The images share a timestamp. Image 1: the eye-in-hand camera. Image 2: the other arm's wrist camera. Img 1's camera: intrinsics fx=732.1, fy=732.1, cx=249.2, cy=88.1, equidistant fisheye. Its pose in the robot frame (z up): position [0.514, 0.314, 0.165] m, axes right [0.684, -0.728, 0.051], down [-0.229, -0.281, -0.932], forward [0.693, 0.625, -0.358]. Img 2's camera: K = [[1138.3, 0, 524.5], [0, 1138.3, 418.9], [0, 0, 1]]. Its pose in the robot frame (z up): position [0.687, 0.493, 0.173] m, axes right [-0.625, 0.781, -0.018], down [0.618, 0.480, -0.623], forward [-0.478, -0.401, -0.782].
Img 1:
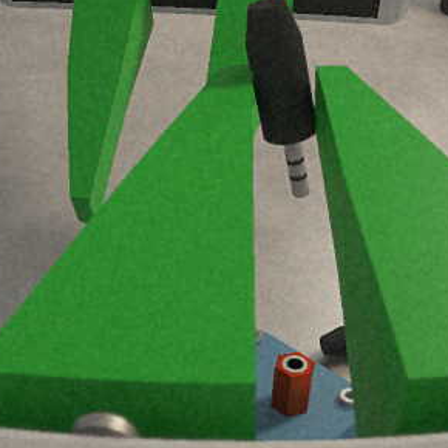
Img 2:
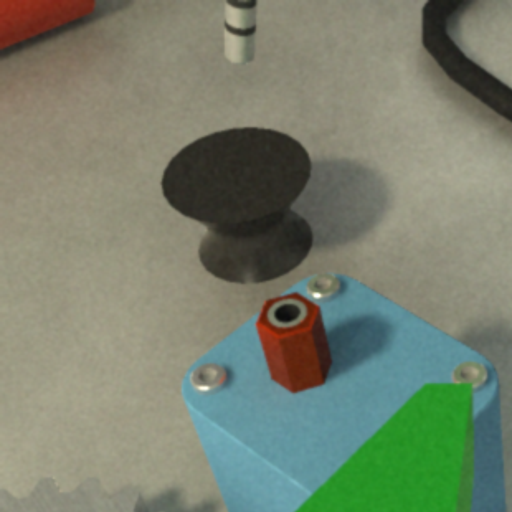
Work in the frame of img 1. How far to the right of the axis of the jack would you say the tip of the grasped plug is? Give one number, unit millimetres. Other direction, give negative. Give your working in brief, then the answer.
Bottom at (301, 195), jack at (295, 364)
Gap along the axis ≈ 44.4 mm
Pushed straight in, it lands at (284, 361)
Its miss has a component of 10.6 px left
Scale that way ≈ 4.37 px/mm
Offset = 10.6 / 4.37 = 2.4 mm
Final answer: -2.4
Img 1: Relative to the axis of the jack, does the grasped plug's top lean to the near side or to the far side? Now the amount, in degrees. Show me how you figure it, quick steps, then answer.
If it were straight, the grasped plug would be seen about 61° from end-on
It's seen about 60° from end-on
Its top leans 61 - 60 = 1° to the near side, so its bottom points to the far side
Final answer: 1° to the near side
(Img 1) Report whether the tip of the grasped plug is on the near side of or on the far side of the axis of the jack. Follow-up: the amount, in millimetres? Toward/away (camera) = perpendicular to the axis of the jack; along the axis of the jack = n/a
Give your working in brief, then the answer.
Img 1: bottom at (301, 195), jack at (295, 364)
Img 2: bottom at (239, 58), jack at (287, 313)
Let g be the gap along the axis, d the offset away from img 1's camera, and s the offset to the right in img 1
s ≈ -2.4 mm
In img 1 it looks 33.1 mm out along the axis: 0.74 g + 0.67 d + 0.01 s = 33.1
In img 2 it looks 30.7 mm out along the axis: 0.71 g - 0.66 d + 0.24 s = 30.7
Solving: g = 44.4 mm, d = 0.4 mm
Final answer: 0.4 mm to the far side
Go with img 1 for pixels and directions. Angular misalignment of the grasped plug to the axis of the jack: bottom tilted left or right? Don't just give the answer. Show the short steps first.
Bottom at (301, 195)
30 mm back along its center line: (276, 53)
If it were straight, that would be at (314, 50)
The difference has a component of 38.0 px left
At about 5.5 px/mm, that's 38.0 / 5.5 = 6.9 mm
Its top leans asin(6.9 / 30) = 13° that way, so its bottom points right
Final answer: right
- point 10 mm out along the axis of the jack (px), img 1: (298, 331)
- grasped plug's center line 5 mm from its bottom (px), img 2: (240, 21)
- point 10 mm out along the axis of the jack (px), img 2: (274, 264)
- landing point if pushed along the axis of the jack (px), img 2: (302, 315)
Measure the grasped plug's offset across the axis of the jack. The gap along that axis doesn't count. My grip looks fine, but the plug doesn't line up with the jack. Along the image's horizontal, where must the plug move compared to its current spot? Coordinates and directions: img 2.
To the left of it.
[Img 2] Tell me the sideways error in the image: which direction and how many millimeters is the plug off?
Right, 2.1 mm
